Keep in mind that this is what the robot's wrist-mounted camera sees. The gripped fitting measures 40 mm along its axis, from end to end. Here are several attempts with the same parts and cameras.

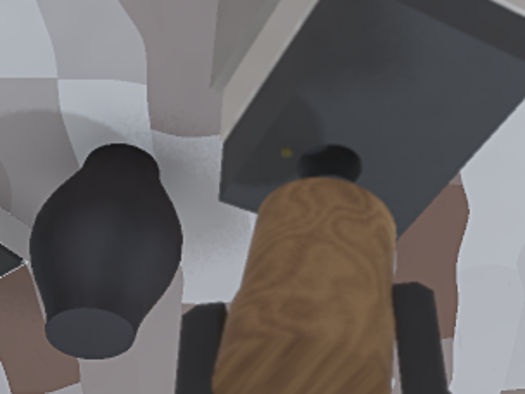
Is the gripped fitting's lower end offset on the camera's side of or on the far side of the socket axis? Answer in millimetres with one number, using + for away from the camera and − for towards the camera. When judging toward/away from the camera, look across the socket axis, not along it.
-2
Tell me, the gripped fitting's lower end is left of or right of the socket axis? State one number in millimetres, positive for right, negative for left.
0
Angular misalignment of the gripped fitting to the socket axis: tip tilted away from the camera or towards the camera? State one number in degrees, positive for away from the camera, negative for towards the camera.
5
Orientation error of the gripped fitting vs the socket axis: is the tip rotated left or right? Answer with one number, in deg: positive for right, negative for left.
8
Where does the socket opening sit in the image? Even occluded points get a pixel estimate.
[329, 167]
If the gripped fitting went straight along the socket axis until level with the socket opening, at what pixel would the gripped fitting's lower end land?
[328, 158]

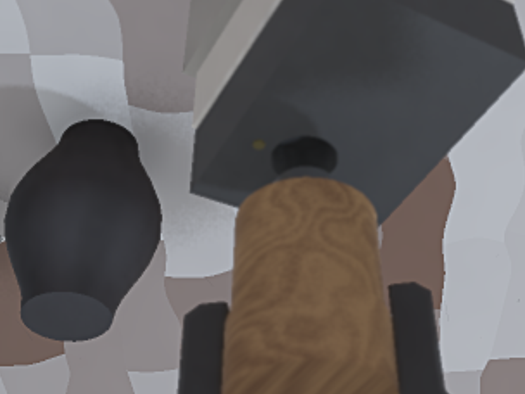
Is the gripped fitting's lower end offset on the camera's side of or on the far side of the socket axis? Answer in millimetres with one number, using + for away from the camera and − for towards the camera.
0
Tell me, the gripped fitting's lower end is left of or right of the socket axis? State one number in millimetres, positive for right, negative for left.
0
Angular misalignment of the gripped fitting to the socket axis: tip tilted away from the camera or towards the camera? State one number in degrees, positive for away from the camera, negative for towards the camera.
0
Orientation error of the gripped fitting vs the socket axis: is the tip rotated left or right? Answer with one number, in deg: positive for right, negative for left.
0
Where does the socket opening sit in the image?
[304, 159]
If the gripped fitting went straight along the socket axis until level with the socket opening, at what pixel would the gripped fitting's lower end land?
[304, 159]

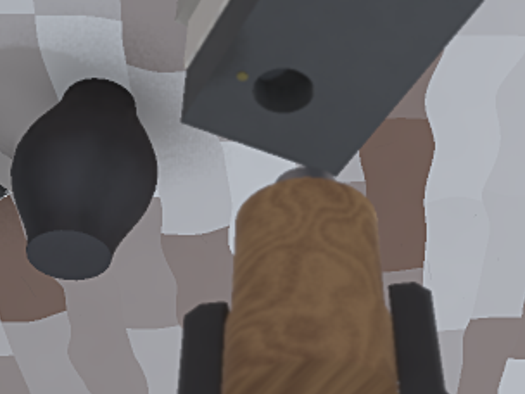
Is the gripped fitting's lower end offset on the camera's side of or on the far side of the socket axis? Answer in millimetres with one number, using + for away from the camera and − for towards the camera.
-4
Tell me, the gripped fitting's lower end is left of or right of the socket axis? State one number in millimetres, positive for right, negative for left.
4
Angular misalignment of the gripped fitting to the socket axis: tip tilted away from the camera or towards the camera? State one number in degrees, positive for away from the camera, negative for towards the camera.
0
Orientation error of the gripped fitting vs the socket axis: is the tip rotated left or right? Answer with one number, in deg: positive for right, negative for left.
0
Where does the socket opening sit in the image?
[283, 91]
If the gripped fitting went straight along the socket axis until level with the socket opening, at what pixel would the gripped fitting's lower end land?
[302, 75]

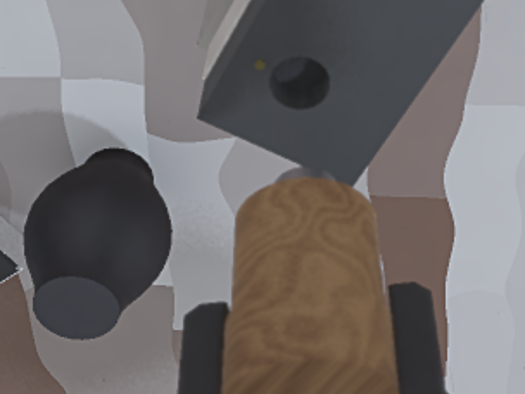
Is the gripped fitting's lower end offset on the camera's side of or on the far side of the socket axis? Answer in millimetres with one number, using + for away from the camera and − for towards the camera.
3
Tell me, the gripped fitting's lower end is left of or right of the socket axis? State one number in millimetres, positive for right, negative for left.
1
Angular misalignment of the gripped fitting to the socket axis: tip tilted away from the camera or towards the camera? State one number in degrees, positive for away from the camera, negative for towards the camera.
-13
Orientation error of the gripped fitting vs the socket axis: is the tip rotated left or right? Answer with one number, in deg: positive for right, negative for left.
-2
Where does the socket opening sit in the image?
[299, 83]
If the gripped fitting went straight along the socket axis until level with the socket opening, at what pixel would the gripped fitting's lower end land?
[306, 97]
